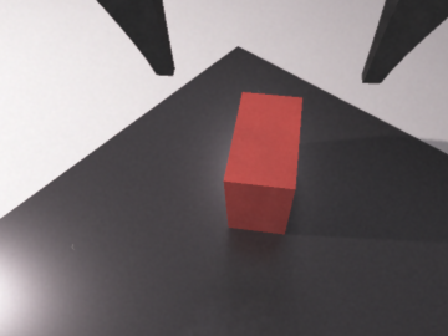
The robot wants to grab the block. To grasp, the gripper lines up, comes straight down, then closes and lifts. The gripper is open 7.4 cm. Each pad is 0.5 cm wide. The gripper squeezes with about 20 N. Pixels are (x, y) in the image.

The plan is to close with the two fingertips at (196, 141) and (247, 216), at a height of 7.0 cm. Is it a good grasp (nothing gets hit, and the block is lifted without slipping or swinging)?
No.
